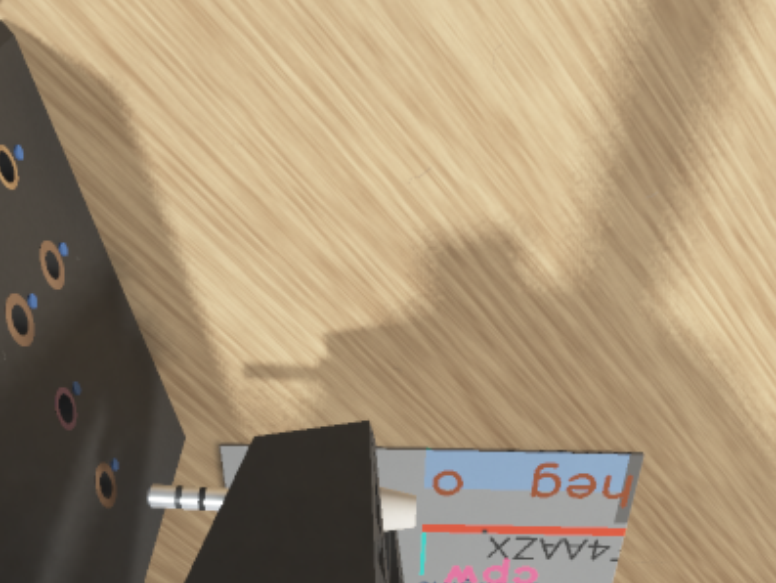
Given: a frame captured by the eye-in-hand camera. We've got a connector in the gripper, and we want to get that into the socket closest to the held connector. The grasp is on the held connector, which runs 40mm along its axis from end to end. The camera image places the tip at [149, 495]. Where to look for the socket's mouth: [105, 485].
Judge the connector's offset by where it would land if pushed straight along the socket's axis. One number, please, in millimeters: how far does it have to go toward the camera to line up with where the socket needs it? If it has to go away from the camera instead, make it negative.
-4.0 mm

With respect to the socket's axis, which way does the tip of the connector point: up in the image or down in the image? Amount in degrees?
Up, 11 degrees

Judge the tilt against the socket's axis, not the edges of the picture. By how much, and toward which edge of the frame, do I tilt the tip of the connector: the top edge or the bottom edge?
11° toward the bottom edge

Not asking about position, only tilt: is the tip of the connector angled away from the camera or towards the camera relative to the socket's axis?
Towards

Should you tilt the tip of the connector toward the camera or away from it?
away

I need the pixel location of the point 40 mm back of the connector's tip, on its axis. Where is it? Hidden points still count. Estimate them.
[413, 511]

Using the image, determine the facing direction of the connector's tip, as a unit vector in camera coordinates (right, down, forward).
[-1.00, -0.06, -0.02]

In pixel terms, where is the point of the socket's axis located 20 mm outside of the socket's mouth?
[228, 468]

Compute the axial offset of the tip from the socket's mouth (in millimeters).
8.4 mm

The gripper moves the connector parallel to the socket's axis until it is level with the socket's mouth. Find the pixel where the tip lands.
[96, 502]
